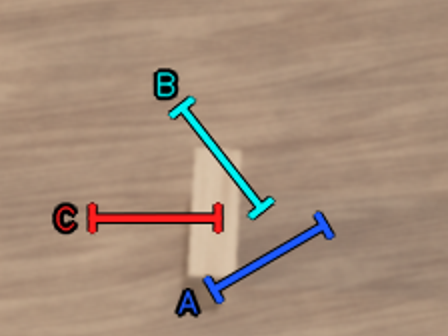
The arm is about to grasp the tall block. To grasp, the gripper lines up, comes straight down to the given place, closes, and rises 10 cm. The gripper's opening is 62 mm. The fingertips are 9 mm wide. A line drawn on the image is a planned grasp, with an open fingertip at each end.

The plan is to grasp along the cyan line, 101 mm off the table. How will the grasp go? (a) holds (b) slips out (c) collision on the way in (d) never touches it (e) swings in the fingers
b
